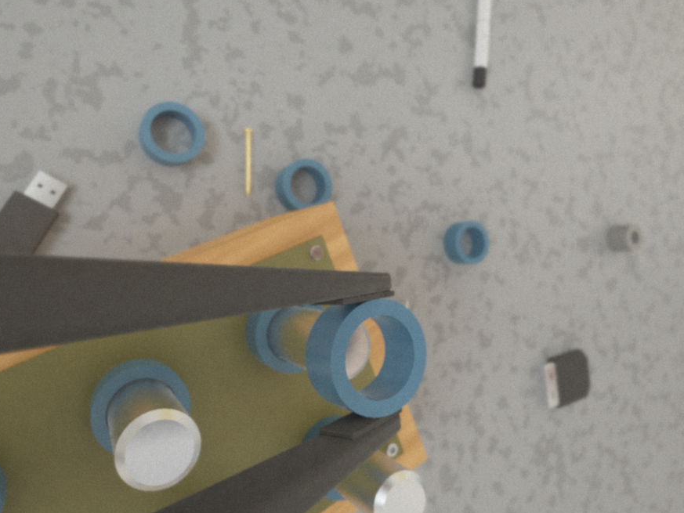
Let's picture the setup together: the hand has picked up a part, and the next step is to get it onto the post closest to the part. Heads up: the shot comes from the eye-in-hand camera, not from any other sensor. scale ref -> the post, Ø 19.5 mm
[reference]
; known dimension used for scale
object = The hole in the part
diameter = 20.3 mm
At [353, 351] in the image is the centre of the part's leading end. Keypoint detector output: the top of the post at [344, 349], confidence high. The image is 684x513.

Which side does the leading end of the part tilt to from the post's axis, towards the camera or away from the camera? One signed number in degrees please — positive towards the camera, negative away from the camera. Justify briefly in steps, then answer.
Leading end at [353, 351]
10 mm back along its center line: [375, 356]
If it were straight, that would be at [372, 357]
The difference has a component of 2.0 px away from the camera
At about 3.51 px/mm, that's 2.0 / 3.51 = 0.6 mm
Its rear end leans asin(0.6 / 10) = 3° that way, so its leading end points towards the camera
Final answer: +3
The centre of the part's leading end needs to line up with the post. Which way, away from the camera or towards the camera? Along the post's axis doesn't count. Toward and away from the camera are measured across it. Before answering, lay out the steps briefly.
Leading end at [353, 351], post at [344, 349]
Gap along the axis ≈ 13.0 mm
Pushed straight on, it lands at [331, 345]
Its miss has a component of 13.7 px towards the camera
Scale that way ≈ 3.11 px/mm
Offset = 13.7 / 3.11 = 4.4 mm
Final answer: Away
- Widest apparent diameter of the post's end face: 55 px
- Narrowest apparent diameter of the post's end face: 47 px
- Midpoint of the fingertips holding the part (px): [382, 350]
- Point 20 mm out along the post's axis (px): [380, 360]
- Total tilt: 5°
